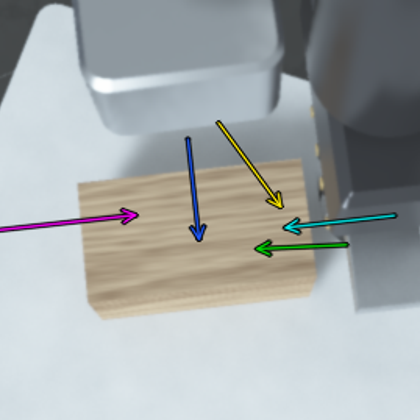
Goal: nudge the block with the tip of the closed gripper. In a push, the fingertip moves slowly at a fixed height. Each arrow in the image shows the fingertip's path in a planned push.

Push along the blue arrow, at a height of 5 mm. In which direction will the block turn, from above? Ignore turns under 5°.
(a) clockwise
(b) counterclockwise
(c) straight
c

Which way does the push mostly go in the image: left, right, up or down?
down

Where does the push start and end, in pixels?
From (187, 138) to (199, 239)
